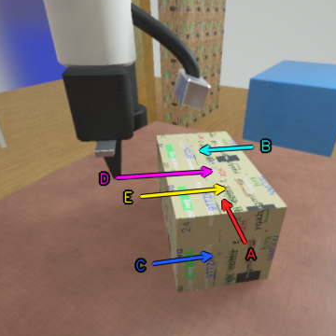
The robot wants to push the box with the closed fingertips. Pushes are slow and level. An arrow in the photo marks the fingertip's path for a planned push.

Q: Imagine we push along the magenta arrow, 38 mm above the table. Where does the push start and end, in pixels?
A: From (117, 177) to (210, 171)

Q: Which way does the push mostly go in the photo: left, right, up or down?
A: right

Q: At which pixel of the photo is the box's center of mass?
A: (205, 199)

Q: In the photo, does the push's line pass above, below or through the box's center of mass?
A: Above it

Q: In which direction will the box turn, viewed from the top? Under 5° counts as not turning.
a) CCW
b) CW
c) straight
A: b
